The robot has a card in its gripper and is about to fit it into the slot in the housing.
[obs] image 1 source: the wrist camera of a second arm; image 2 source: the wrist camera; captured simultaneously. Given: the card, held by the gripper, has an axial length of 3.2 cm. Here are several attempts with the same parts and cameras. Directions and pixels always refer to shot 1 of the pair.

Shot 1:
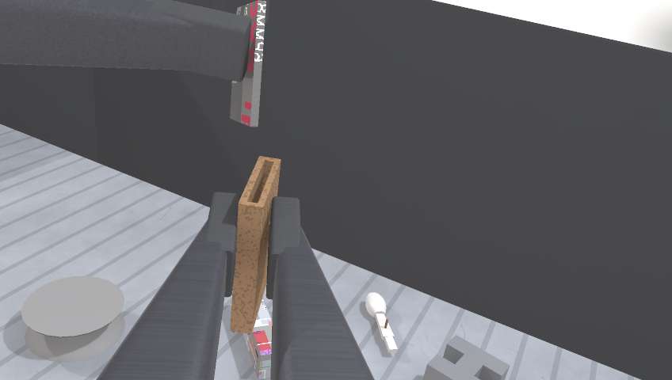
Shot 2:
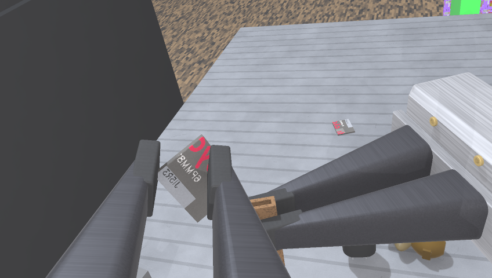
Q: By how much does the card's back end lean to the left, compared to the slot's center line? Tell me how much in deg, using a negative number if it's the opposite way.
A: 1
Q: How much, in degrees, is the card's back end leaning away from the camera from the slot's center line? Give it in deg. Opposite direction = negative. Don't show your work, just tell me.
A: 19
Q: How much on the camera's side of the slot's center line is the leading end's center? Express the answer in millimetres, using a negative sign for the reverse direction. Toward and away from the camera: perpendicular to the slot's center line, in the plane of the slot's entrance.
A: -11
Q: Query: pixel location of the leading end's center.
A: [243, 122]
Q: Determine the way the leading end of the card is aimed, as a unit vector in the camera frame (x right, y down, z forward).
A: [-0.09, 0.98, 0.18]

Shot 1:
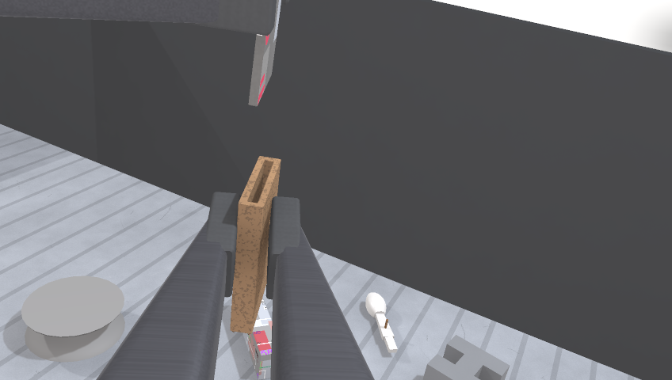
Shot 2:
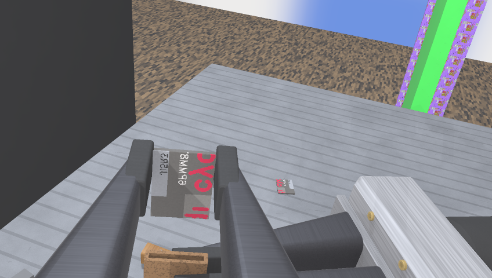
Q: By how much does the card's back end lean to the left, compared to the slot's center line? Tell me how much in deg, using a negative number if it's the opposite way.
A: -2
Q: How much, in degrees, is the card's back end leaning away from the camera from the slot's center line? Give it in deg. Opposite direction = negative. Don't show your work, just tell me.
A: 0
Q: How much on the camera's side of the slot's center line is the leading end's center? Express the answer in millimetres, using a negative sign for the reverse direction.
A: 0
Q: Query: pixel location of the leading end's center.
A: [260, 89]
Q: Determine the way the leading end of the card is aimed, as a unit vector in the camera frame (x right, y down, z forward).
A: [-0.18, 0.86, 0.49]

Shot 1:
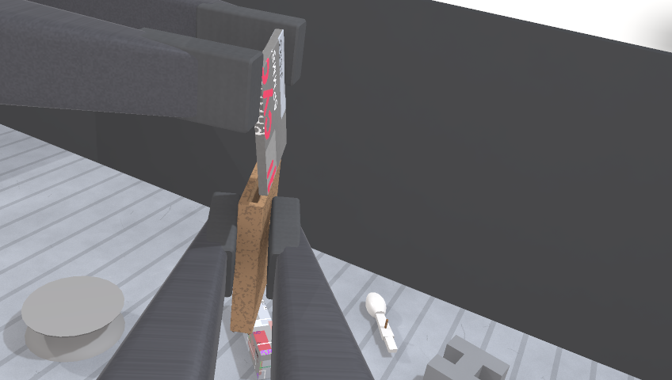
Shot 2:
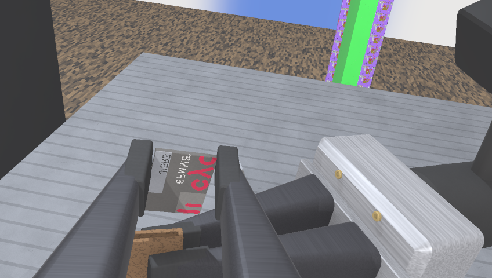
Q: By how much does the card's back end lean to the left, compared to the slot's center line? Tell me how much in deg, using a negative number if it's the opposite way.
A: 7
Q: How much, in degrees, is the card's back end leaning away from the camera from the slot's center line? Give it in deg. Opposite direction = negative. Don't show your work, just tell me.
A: -7
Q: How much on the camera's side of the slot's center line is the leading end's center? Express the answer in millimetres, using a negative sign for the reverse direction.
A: 10
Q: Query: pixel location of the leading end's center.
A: [273, 167]
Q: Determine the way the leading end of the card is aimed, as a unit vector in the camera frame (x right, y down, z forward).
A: [-0.03, 0.80, 0.59]

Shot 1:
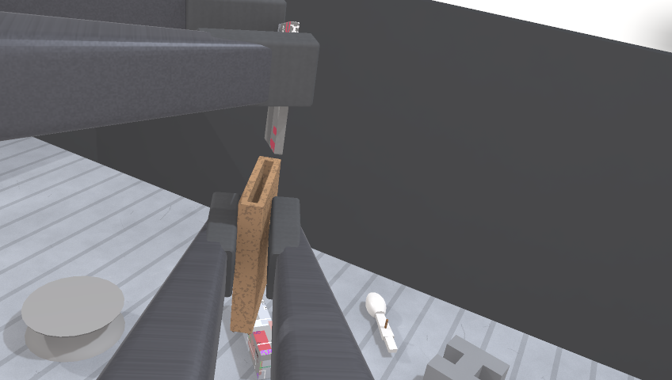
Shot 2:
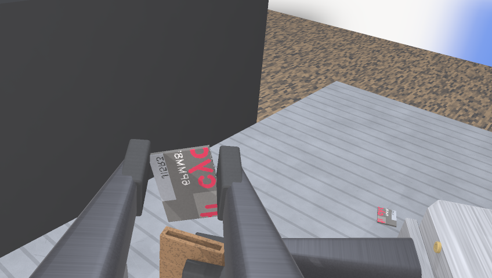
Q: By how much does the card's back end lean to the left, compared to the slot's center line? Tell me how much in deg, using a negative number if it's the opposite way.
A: -2
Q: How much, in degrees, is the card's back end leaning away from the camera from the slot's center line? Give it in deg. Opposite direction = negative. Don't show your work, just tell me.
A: 17
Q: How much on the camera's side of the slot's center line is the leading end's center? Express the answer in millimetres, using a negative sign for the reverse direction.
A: 0
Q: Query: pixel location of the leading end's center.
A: [272, 146]
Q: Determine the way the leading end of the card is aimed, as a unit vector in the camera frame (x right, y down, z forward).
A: [-0.15, 0.97, 0.21]

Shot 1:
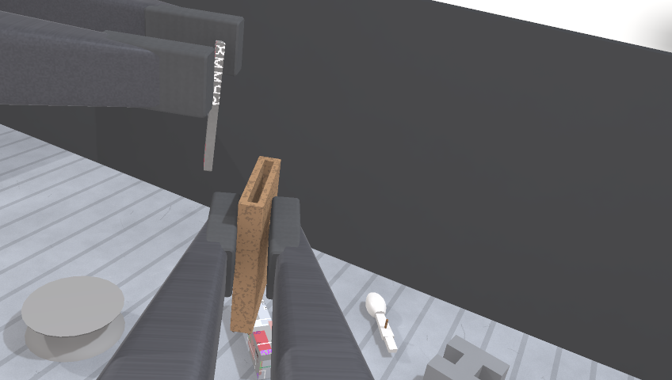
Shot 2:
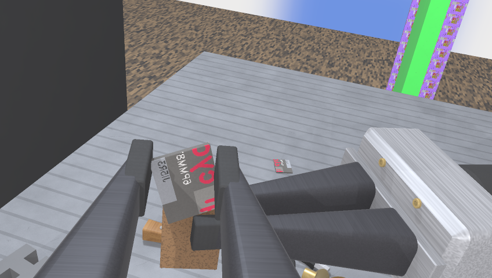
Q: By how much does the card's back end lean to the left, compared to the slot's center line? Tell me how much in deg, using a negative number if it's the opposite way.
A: -3
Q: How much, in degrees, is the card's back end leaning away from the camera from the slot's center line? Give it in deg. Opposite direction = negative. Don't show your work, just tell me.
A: 15
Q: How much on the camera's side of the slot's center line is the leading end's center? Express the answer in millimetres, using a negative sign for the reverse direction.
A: -3
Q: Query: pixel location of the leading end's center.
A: [207, 161]
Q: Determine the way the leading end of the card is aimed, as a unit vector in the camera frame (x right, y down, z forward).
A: [-0.15, 0.96, 0.23]

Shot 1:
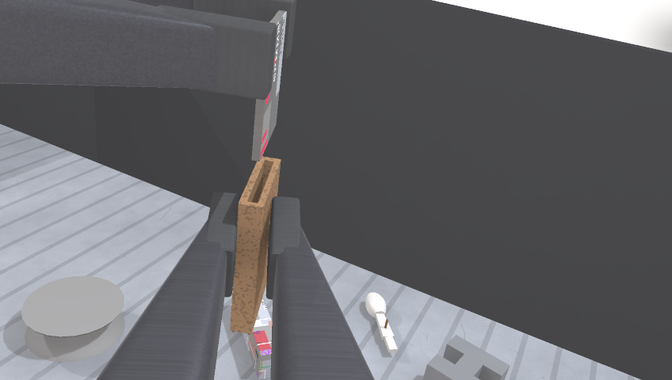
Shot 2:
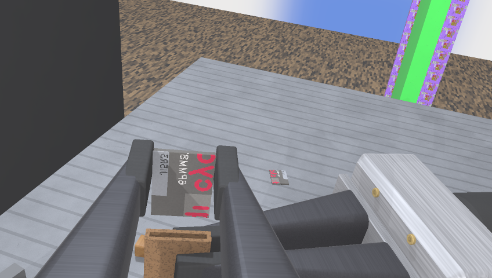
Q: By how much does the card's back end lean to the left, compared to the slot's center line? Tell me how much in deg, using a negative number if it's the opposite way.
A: 0
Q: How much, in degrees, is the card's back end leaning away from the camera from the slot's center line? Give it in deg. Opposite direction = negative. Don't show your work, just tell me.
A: 0
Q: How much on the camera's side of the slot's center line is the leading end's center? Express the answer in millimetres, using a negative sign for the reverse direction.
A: 0
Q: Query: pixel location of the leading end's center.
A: [264, 141]
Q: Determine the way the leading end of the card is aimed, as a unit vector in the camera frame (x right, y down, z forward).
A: [-0.14, 0.86, 0.48]
